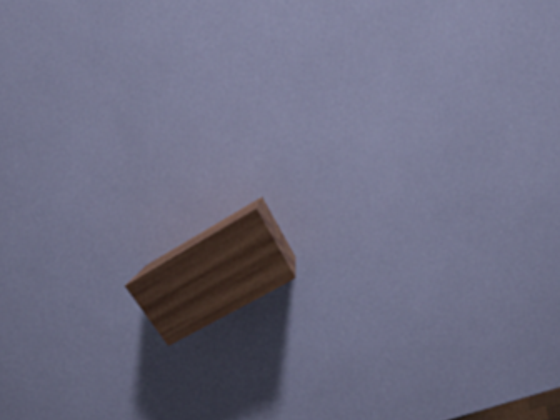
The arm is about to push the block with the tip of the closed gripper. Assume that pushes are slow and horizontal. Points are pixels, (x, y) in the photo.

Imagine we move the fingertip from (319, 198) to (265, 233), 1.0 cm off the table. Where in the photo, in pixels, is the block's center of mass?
(215, 270)

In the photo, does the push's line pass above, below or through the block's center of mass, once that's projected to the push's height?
Through it

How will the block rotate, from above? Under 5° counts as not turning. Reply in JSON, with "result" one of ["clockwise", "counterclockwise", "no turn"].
{"result": "no turn"}
